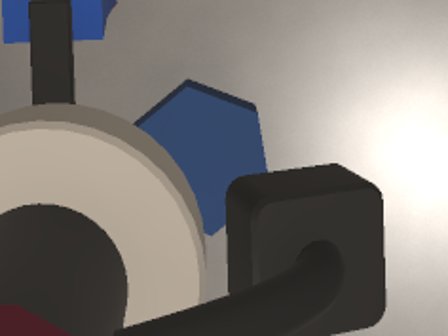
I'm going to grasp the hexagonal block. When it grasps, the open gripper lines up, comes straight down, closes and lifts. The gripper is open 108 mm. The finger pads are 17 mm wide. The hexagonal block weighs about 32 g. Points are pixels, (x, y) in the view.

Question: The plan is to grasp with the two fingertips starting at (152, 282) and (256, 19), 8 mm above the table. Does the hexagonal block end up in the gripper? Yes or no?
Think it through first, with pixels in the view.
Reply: Way in: clear.
The fingers overlap it by 9 mm from their tips.
Width at the pads: 48 mm
Once gripped, the pads press on it head-on.
Weight: about 32 g
Center of mass: (199, 155), 1 mm horizontally from the middle of where it's gripped
The pads can hold that.
Answer: Yes
